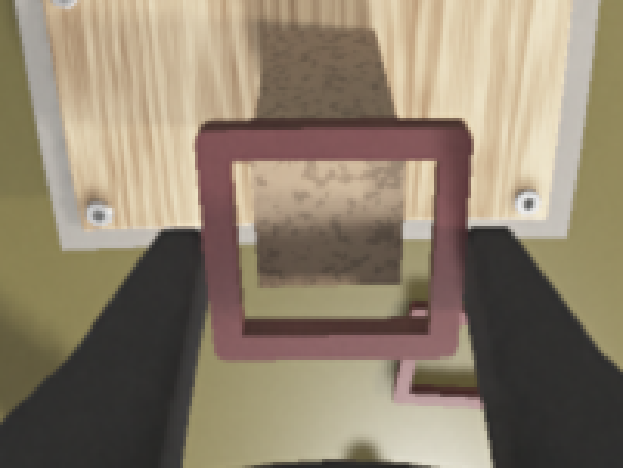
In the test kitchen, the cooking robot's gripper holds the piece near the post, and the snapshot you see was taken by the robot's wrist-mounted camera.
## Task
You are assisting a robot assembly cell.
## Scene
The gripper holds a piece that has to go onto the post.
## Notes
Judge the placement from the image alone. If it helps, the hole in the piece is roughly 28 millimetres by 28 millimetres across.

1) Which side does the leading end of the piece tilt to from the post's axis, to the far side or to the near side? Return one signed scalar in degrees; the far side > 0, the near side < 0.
4
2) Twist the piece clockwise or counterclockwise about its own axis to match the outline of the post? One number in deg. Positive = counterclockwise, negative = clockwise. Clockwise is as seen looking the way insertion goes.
0
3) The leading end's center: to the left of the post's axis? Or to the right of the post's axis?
right
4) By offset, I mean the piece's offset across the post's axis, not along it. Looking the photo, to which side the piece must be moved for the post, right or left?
Left
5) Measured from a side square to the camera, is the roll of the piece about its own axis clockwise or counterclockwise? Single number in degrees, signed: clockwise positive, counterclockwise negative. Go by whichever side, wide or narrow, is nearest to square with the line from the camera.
0
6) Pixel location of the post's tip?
(329, 225)
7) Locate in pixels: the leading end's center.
(334, 236)
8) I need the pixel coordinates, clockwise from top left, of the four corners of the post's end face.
(249, 160), (406, 156), (401, 284), (259, 288)
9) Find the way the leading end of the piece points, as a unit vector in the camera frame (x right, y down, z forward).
[-0.01, -0.55, 0.83]
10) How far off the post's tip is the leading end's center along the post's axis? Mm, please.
1.8 mm
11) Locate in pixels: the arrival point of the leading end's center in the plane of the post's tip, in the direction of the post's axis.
(334, 230)
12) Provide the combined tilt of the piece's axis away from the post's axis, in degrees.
4
